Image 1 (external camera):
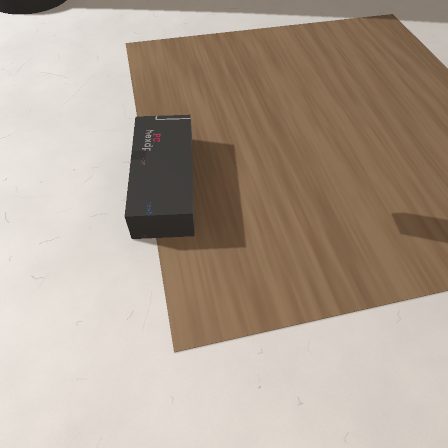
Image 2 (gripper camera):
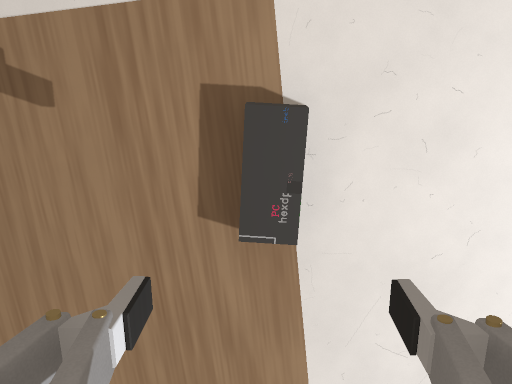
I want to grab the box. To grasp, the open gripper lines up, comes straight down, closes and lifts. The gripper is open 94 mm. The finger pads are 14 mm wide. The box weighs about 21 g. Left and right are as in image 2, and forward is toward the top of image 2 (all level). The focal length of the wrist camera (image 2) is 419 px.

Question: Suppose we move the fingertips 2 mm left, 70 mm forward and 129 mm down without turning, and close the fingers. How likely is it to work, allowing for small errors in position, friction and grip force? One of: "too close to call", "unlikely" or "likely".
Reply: too close to call

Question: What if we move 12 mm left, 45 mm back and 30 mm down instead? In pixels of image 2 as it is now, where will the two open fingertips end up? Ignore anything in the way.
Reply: (151, 343) and (341, 346)

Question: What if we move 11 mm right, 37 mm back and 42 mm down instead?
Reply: (199, 316) and (382, 319)
